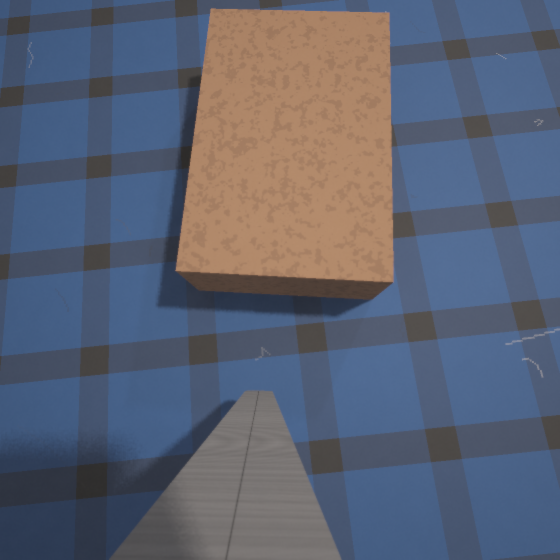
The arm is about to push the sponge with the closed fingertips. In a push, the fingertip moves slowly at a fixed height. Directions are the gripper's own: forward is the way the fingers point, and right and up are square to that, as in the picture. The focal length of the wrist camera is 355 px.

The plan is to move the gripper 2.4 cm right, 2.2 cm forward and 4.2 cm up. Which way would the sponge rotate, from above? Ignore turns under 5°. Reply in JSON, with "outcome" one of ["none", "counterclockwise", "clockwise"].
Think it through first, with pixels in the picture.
The push goes from (259, 397) to (327, 262).
In the picture, it goes mostly up.
The center of mass is at (291, 154).
The push's line passes right of the center of mass.
Pushing up, right of the center of mass, turns it counterclockwise.
Answer: {"outcome": "counterclockwise"}
